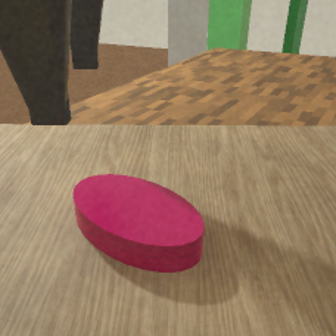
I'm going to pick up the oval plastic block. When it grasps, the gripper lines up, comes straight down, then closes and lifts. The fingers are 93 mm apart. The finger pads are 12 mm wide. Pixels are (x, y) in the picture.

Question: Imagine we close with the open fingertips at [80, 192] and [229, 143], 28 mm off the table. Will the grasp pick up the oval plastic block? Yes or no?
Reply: No
